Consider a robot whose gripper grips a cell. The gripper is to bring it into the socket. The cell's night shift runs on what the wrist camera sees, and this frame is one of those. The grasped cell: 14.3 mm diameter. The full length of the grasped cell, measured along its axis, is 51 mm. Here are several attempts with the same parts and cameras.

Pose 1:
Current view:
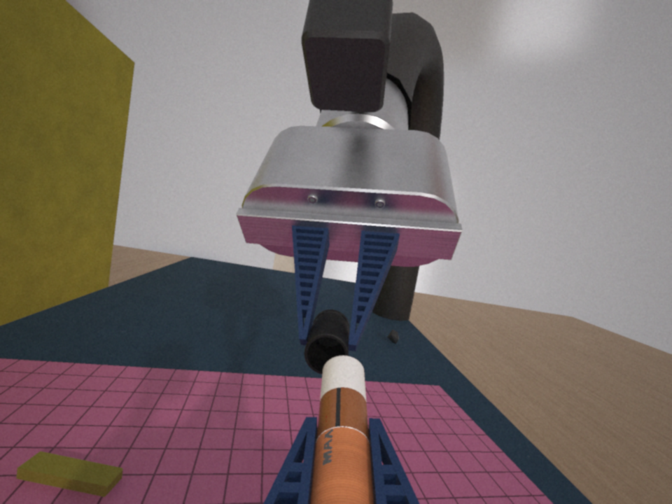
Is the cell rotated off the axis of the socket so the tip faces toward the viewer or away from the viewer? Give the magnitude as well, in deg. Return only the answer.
11° toward
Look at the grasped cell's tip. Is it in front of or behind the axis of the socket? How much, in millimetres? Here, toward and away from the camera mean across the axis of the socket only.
1.3 mm in front
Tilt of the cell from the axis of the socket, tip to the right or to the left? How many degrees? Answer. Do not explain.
3° left
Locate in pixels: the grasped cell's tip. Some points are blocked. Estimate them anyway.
(343, 371)
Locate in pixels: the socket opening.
(326, 355)
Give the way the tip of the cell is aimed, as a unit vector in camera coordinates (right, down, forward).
[0.02, -0.36, 0.93]

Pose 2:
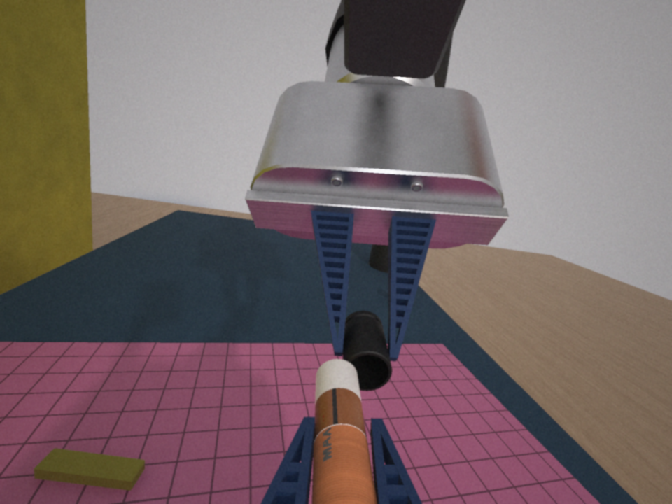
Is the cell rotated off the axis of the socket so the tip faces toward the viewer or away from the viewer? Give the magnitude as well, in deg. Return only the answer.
3° away
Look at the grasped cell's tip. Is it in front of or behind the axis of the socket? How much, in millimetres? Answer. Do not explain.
0.5 mm behind
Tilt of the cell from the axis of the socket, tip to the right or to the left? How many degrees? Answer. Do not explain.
3° left
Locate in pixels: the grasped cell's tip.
(336, 376)
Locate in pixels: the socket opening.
(367, 372)
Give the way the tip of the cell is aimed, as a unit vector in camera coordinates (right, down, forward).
[-0.04, -0.28, 0.96]

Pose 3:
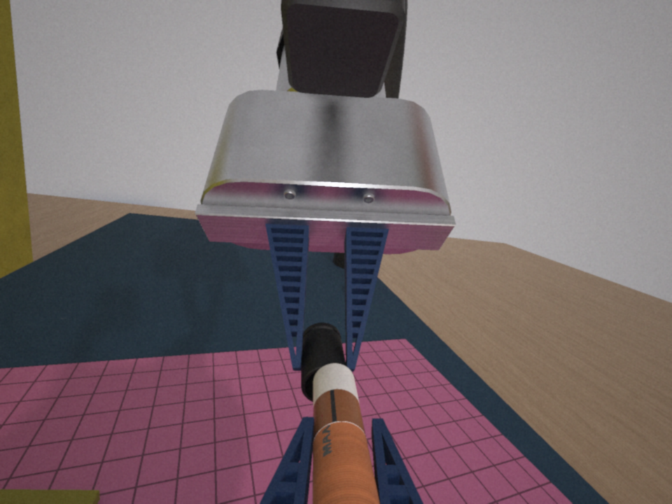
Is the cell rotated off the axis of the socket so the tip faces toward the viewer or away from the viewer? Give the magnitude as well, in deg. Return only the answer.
9° away
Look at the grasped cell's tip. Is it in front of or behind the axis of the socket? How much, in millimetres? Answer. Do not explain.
2.8 mm in front
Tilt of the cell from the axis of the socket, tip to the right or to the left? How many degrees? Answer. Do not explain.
1° right
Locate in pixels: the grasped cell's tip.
(333, 381)
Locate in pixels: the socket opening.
(325, 386)
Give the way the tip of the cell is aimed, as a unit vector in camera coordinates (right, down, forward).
[-0.07, -0.20, 0.98]

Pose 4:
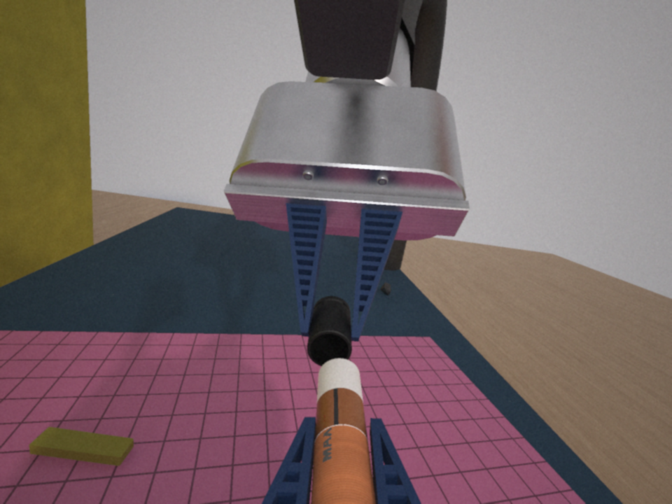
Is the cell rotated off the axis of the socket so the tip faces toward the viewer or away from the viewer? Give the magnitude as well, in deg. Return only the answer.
3° away
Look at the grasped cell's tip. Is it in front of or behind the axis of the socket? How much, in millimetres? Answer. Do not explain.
1.6 mm behind
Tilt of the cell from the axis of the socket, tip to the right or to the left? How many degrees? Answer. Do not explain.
2° left
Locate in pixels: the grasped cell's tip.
(339, 375)
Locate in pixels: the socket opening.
(329, 350)
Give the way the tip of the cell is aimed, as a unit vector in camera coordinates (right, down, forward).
[-0.02, -0.30, 0.95]

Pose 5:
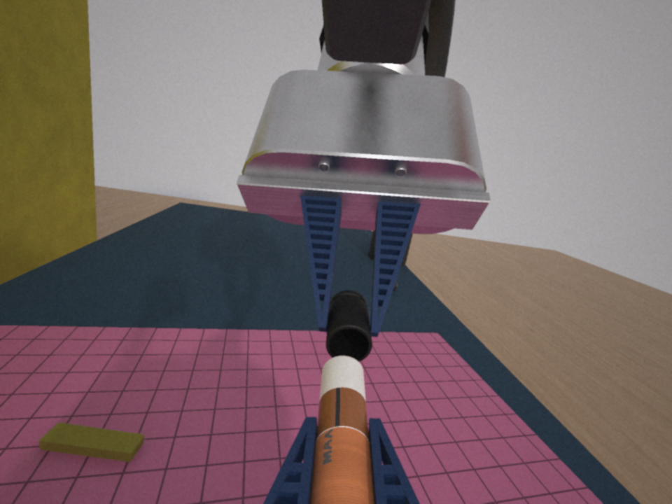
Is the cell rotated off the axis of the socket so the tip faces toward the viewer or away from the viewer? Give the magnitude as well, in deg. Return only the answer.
0°
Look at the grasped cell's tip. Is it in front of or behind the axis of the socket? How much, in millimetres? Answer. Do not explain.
4.1 mm behind
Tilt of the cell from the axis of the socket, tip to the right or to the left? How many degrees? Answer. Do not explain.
0°
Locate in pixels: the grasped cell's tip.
(342, 372)
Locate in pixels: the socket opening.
(349, 345)
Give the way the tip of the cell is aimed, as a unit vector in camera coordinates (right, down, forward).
[0.02, -0.35, 0.94]
